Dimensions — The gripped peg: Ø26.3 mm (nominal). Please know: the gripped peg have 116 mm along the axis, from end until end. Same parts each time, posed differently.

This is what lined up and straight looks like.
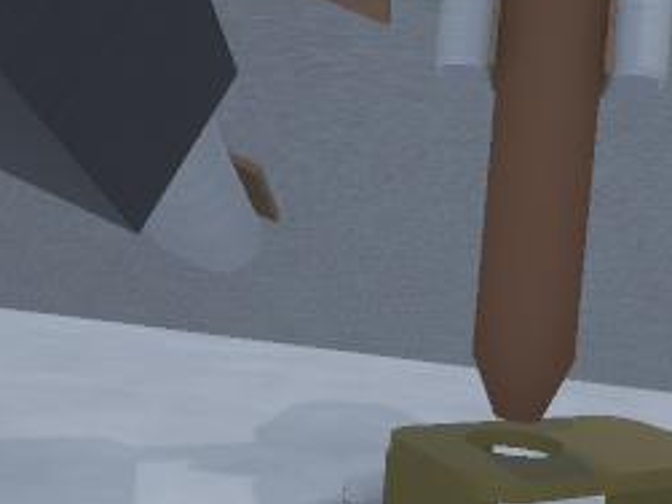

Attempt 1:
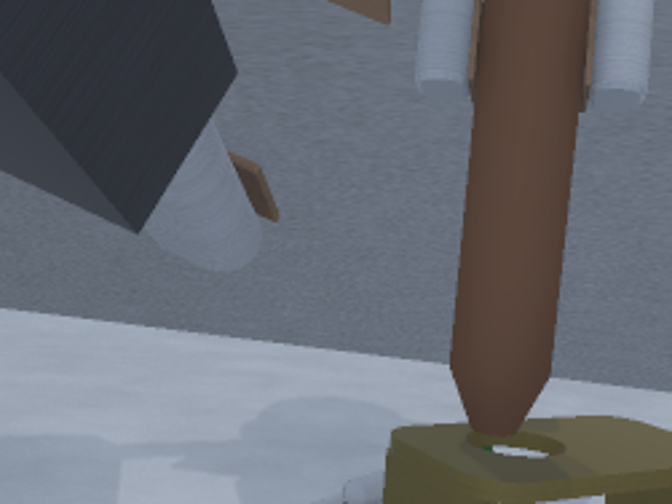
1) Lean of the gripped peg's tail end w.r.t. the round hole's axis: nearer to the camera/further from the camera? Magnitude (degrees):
nearer, 2°
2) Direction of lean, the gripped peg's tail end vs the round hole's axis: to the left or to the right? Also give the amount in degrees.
right, 1°
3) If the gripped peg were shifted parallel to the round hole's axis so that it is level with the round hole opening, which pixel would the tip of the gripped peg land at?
[492, 438]

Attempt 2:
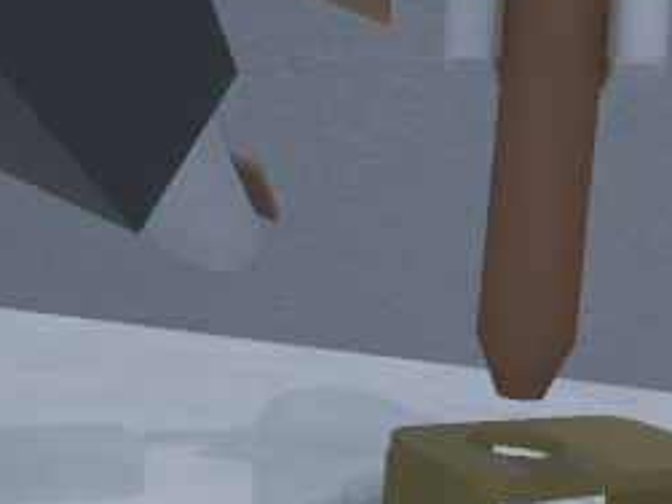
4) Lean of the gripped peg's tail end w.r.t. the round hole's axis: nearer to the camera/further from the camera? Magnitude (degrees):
further, 2°
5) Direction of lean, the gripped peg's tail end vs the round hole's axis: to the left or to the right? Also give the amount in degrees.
0°
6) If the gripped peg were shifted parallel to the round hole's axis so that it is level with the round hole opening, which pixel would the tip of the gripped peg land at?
[516, 436]

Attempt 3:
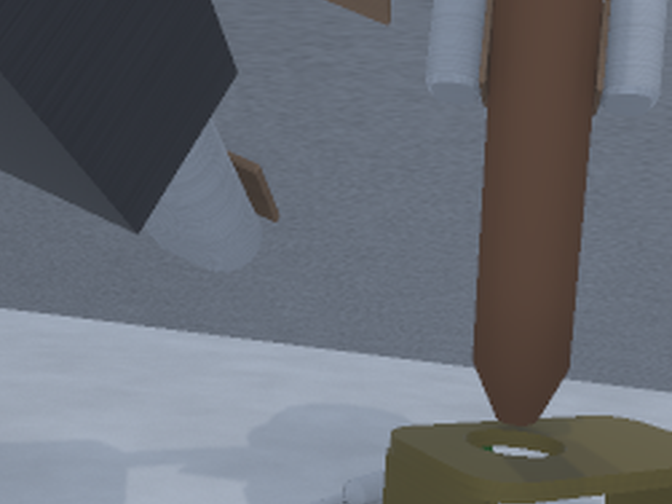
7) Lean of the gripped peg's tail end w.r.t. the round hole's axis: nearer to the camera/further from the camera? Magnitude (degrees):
nearer, 12°
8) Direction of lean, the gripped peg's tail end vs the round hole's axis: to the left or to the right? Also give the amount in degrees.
left, 1°
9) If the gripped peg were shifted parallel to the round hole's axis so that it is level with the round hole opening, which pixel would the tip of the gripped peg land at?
[515, 428]

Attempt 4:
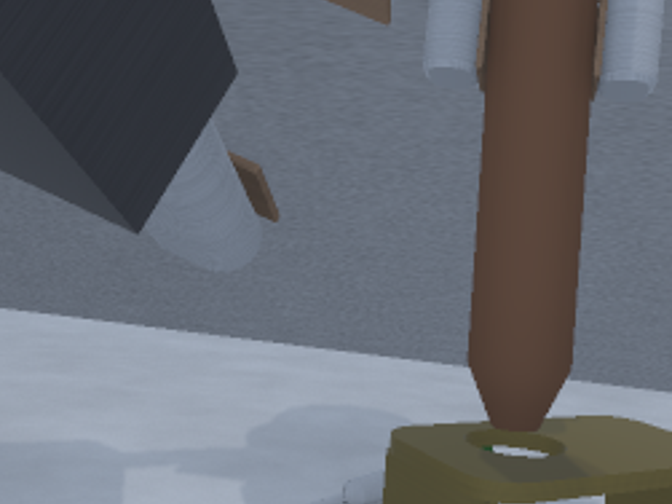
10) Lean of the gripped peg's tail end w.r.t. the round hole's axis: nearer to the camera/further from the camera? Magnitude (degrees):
further, 2°
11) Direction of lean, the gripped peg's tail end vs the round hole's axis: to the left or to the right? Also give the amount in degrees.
left, 1°
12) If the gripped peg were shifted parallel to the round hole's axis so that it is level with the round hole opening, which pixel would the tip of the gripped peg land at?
[513, 447]

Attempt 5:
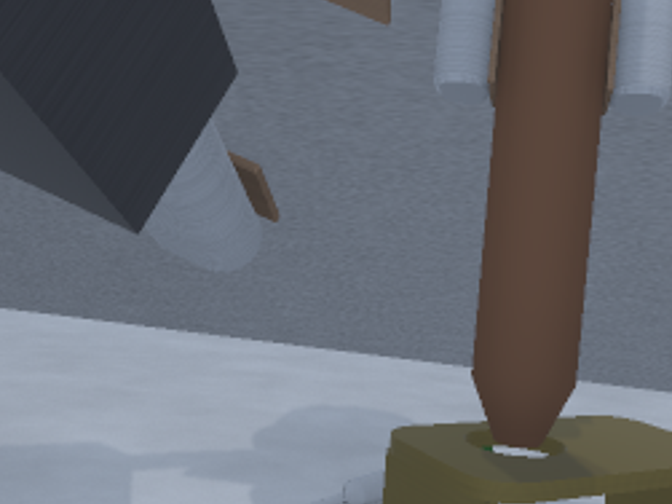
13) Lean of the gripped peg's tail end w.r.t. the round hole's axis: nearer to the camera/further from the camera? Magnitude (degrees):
0°
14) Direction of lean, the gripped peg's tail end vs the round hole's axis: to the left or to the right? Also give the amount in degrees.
0°
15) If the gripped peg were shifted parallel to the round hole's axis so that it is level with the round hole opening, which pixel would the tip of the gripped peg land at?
[517, 447]

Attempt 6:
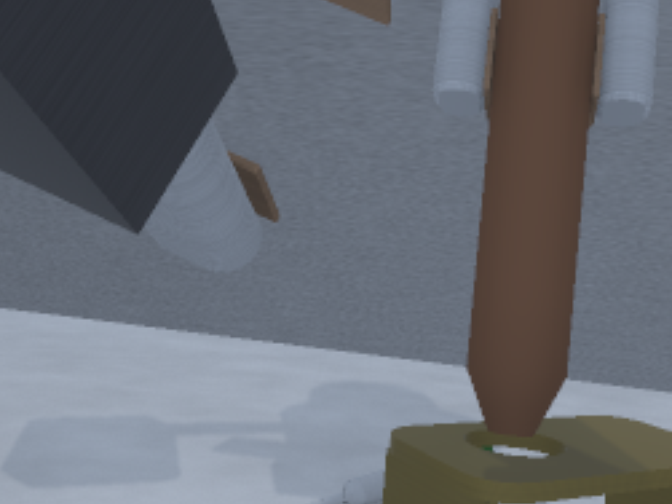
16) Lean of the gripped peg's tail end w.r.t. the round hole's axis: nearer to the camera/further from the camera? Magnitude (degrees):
further, 6°
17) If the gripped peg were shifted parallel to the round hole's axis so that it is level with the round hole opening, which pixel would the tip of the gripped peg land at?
[510, 439]

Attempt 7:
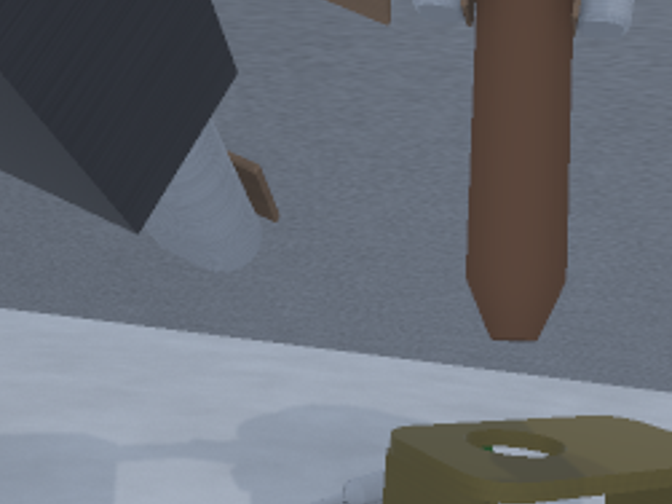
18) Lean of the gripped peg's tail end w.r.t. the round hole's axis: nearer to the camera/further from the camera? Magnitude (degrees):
further, 10°
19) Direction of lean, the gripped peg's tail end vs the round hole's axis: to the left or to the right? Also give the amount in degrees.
left, 3°
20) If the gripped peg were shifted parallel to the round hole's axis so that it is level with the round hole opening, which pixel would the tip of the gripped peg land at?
[504, 439]
